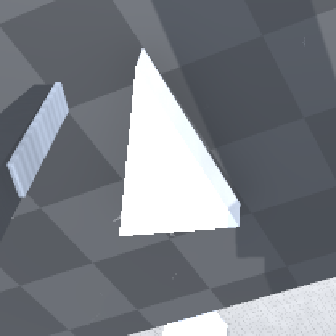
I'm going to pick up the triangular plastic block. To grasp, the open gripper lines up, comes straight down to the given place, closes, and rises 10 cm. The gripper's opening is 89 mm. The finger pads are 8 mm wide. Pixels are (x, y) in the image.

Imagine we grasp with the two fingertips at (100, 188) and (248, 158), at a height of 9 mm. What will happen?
It's held firmly, and lifts cleanly.
